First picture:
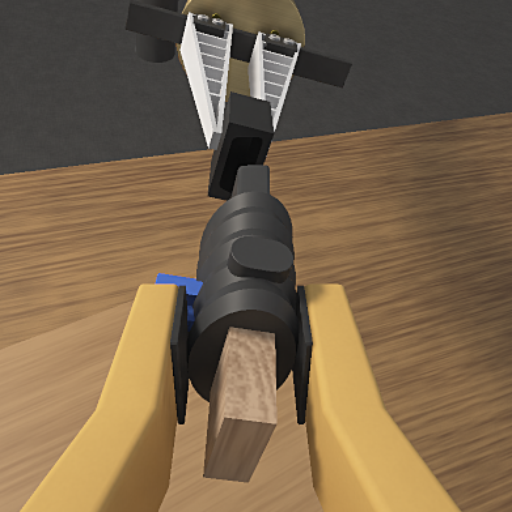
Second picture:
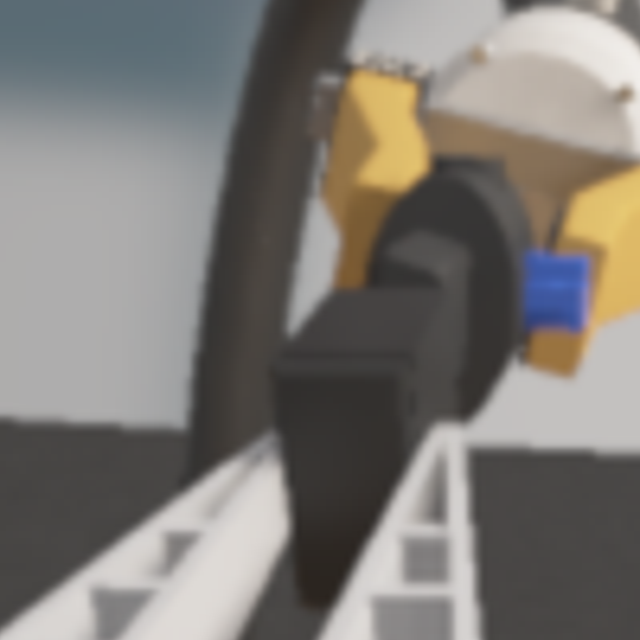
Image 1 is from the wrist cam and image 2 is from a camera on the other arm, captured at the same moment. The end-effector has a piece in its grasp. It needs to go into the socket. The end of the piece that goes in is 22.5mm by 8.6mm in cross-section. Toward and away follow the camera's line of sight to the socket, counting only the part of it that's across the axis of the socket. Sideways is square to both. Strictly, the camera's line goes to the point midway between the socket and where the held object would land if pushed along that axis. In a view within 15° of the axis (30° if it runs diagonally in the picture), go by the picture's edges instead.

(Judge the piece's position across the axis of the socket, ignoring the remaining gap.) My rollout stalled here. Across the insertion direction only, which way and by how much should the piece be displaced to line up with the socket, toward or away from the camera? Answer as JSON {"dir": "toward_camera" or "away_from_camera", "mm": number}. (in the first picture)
{"dir": "away_from_camera", "mm": 1.5}
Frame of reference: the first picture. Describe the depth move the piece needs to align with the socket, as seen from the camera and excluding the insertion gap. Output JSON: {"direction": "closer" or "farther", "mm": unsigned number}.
{"direction": "farther", "mm": 1.5}
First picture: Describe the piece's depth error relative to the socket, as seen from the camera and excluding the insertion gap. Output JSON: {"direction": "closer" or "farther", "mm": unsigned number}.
{"direction": "closer", "mm": 1.5}
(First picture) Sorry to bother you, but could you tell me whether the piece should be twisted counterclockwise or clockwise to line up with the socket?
Clockwise
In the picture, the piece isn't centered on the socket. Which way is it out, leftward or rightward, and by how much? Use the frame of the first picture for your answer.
Rightward, 2.4 mm
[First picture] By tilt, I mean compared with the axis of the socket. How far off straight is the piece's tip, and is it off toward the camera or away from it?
7°, toward the camera
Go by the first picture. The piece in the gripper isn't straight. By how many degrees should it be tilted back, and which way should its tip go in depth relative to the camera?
7°, tip away from the camera
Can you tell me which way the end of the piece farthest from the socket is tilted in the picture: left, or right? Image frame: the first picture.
Left
